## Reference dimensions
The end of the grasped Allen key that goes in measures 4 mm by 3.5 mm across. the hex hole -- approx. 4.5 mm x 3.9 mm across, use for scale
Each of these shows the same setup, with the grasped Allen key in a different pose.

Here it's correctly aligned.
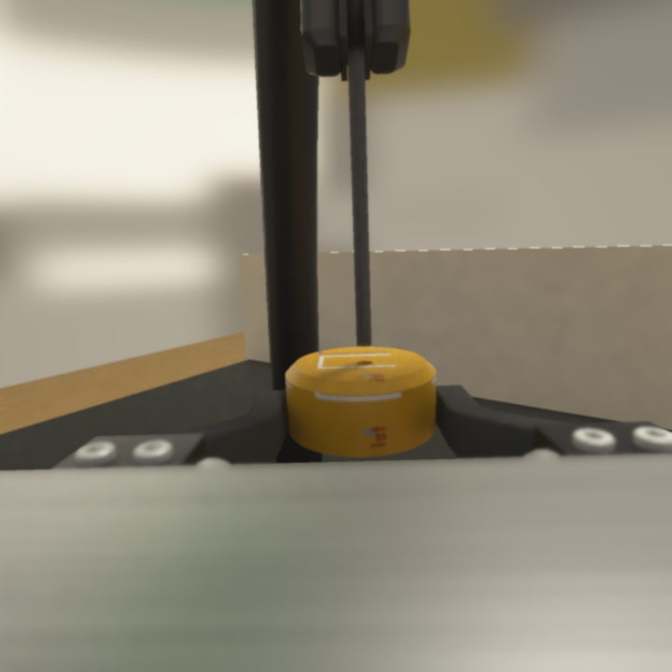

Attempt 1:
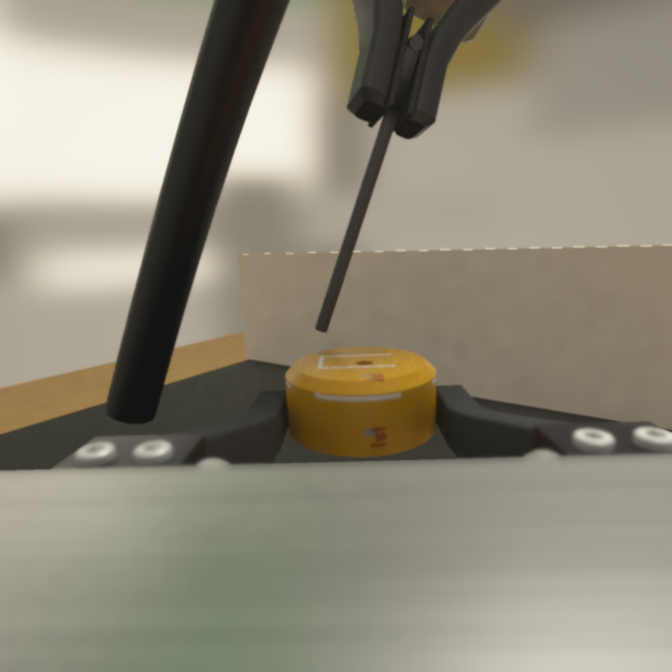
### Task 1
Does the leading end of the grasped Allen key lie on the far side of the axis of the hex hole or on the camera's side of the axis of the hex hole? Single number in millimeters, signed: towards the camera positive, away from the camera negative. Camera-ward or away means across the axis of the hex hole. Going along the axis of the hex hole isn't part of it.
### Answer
-29
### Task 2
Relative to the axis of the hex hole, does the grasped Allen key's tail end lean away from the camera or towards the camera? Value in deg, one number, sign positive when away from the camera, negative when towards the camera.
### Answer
-1
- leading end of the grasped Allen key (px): (320, 330)
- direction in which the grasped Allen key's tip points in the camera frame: [-0.31, 0.93, 0.20]

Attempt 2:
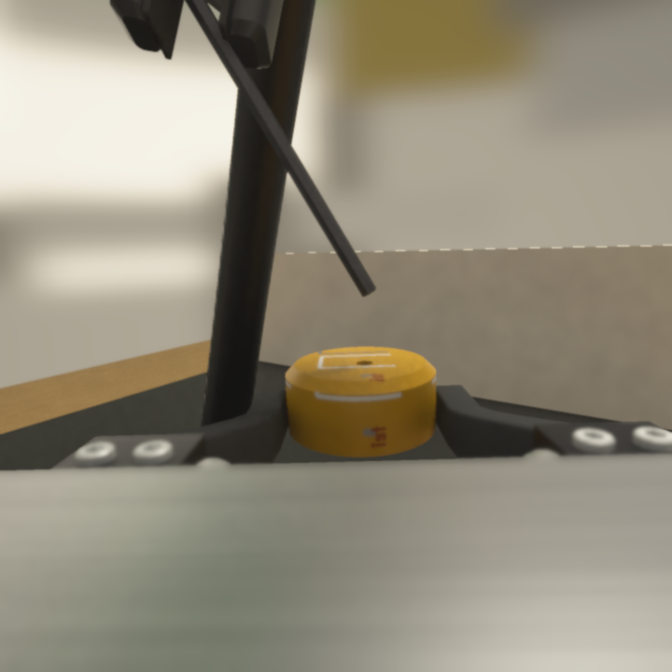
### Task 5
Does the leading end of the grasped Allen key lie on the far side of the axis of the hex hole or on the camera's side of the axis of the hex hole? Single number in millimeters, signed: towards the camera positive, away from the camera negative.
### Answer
-2
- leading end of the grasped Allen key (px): (369, 293)
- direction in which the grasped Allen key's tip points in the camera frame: [0.52, 0.84, 0.16]

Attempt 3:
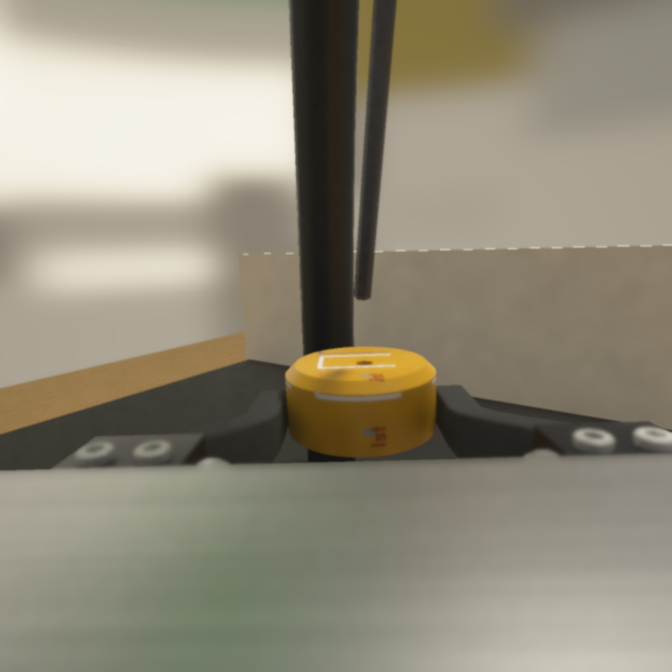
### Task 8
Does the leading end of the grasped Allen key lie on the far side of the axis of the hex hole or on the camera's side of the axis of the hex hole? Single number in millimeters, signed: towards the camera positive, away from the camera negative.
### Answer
1
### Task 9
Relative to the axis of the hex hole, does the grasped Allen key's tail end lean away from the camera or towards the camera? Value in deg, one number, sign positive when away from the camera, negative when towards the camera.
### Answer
-17
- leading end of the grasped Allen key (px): (362, 297)
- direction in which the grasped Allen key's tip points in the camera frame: [-0.04, 0.88, 0.47]

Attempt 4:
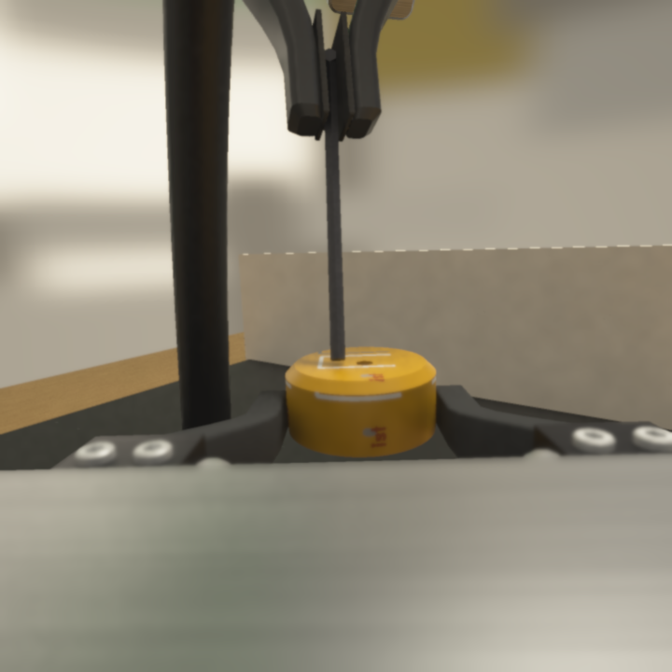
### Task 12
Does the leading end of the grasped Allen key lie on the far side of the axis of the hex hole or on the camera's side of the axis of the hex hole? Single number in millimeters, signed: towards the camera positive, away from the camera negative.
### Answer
1
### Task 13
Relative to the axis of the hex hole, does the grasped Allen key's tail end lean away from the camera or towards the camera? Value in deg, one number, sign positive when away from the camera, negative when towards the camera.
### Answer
21
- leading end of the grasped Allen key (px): (338, 360)
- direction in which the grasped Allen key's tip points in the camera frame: [0.03, 0.98, -0.17]

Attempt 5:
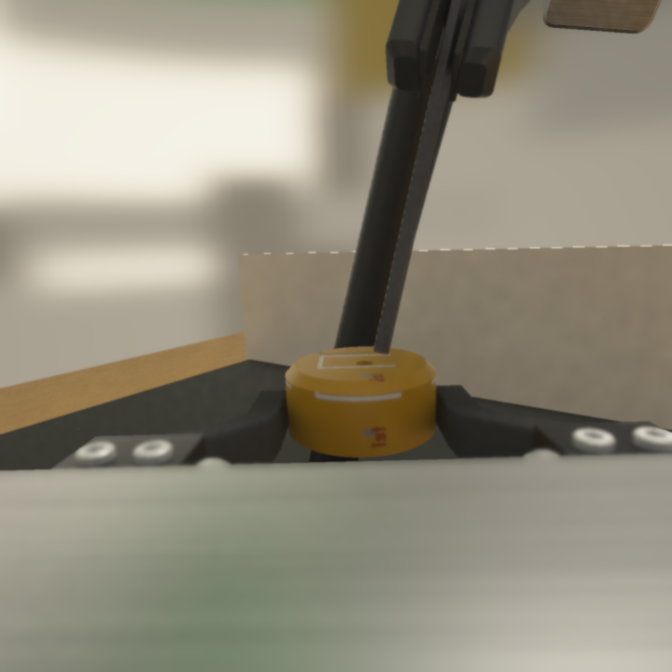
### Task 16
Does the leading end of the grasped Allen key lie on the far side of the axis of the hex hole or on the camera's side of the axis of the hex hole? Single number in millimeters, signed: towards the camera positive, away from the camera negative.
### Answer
2
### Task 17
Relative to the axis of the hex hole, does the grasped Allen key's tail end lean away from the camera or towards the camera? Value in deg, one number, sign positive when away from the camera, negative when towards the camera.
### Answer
6
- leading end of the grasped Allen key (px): (380, 352)
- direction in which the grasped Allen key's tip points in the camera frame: [-0.21, 0.97, 0.11]

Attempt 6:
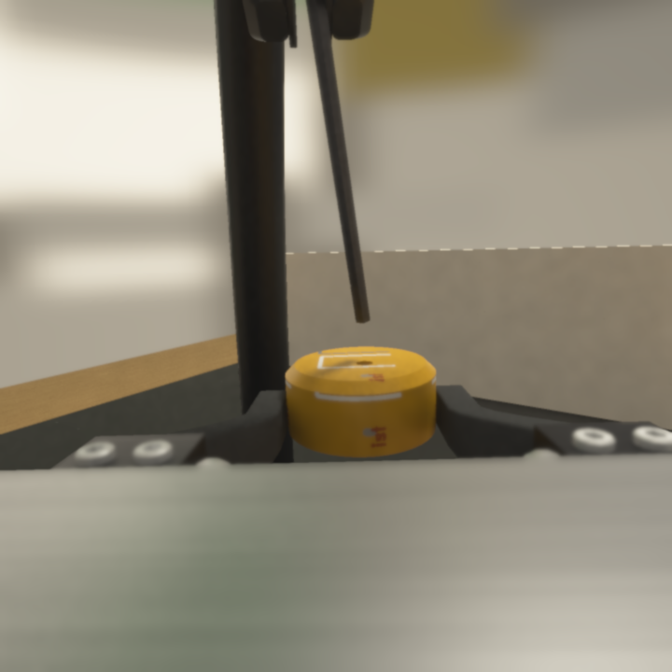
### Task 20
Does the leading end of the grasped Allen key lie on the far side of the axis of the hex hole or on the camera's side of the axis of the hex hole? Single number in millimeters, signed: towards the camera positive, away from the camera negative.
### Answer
-5
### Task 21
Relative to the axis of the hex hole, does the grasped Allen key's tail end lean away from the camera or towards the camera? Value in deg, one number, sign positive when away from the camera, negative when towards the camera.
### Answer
-15
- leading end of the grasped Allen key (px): (362, 320)
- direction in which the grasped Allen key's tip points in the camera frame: [0.16, 0.89, 0.43]

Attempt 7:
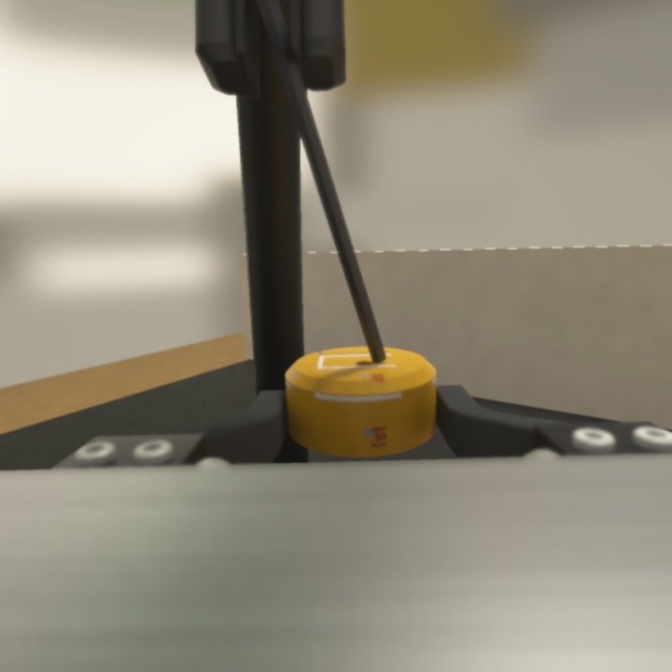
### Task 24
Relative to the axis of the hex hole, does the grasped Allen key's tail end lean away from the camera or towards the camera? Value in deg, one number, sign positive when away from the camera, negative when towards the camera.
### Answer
-14
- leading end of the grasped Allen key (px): (379, 359)
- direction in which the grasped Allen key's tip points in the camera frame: [0.30, 0.87, 0.39]
